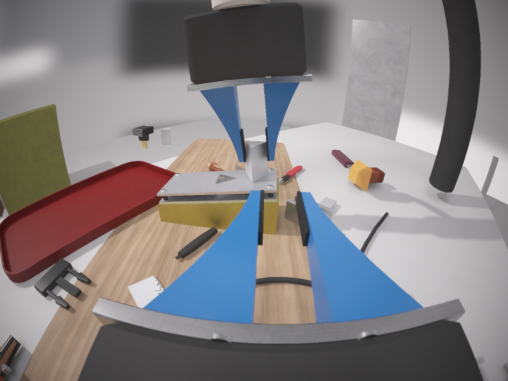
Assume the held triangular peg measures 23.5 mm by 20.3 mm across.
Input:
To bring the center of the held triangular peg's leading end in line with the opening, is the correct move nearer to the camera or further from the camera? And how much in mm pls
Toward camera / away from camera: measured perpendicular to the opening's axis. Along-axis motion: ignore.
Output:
Unclear from this view: somewhere between 3.0 mm further and 14.0 mm further. I'd look again from closer, or from another side.

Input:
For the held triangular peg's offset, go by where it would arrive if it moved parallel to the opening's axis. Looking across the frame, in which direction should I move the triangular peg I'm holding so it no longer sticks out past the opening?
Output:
To the left.

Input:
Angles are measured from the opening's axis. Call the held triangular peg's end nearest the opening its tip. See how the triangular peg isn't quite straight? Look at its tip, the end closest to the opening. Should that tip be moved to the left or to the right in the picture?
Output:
Right

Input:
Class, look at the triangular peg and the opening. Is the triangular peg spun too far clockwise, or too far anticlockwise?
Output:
anticlockwise

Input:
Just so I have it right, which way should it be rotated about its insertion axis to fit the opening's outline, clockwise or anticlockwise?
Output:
Clockwise

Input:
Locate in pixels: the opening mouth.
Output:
(224, 178)

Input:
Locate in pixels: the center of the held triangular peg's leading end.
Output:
(255, 176)

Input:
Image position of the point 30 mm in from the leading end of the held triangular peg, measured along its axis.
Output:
(254, 147)

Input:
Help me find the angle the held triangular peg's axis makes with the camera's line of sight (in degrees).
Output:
65.0 degrees

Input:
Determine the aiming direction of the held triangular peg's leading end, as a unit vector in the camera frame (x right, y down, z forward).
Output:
[0.03, 0.88, 0.48]

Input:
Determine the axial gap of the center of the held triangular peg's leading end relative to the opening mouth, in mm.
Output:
0.7 mm

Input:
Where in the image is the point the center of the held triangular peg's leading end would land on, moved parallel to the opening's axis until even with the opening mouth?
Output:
(255, 176)
